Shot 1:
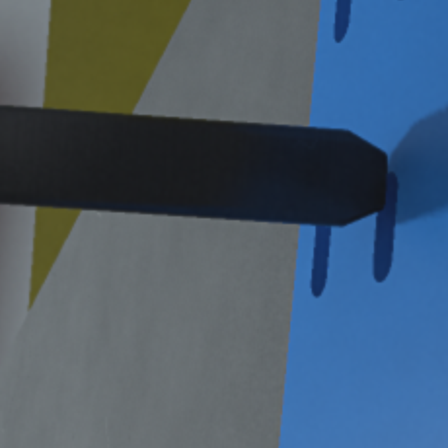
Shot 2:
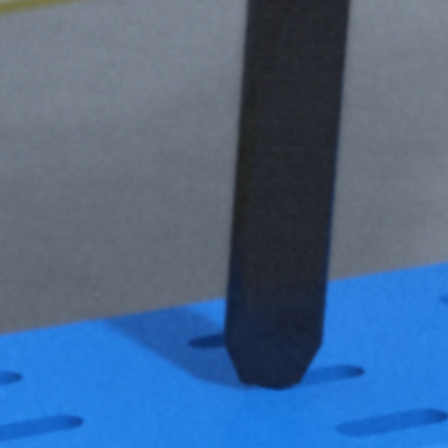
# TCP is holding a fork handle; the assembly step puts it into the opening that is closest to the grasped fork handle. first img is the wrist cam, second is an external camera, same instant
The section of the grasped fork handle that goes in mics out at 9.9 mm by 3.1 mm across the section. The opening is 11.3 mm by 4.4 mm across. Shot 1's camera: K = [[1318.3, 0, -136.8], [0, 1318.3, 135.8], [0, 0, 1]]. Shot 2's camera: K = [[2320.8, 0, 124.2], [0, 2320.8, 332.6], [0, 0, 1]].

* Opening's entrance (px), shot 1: [385, 226]
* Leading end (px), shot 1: [382, 181]
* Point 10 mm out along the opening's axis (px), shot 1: [287, 209]
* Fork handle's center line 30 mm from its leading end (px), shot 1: [88, 160]
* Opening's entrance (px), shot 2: [311, 377]
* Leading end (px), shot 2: [269, 382]
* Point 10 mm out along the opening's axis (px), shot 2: [308, 278]
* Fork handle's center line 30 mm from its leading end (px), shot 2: [293, 72]
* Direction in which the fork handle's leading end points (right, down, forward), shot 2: [-0.06, 0.97, 0.25]
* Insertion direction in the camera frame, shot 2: [0.04, 0.96, 0.29]
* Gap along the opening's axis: 0.04 cm
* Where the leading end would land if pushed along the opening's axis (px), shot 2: [270, 386]
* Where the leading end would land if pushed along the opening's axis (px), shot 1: [386, 181]

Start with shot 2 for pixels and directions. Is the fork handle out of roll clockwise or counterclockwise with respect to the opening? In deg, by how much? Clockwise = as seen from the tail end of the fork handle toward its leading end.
Clockwise, 10.4 degrees

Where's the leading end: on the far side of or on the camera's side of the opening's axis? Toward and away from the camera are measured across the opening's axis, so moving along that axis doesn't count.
Camera's side

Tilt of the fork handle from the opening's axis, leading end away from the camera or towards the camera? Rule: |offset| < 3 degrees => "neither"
neither

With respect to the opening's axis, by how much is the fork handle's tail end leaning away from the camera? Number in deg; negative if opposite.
2.3

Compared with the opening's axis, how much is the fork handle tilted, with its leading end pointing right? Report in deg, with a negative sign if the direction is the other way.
-5.7
